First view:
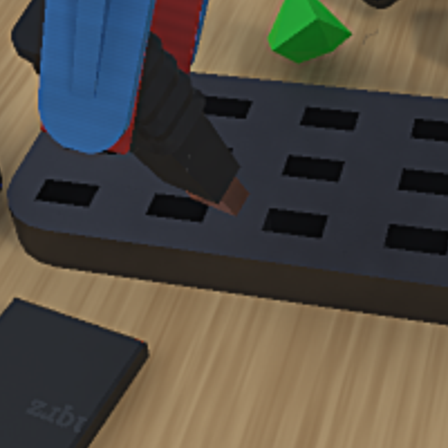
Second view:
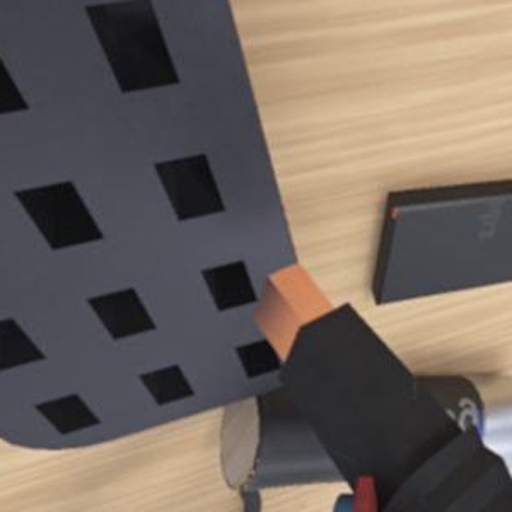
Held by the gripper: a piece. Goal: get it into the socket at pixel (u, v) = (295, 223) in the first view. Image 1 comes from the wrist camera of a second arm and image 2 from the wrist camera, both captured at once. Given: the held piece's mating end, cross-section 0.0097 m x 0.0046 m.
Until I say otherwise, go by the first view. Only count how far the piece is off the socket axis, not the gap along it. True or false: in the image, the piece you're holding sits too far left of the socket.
True
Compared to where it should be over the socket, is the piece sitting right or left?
left
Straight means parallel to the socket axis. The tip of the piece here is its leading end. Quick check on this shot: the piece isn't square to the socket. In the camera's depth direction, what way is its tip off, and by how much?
Away from the camera, 18°
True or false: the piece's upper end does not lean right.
true
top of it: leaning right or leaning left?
left
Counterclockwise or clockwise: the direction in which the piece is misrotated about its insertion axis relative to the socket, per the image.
clockwise
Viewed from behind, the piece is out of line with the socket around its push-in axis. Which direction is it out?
Clockwise
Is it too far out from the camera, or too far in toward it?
Too far in toward the camera, 3 mm.
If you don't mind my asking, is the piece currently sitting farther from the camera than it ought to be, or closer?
closer
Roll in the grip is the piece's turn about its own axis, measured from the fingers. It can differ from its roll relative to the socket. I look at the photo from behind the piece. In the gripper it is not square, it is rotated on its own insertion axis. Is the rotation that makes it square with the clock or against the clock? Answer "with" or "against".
against
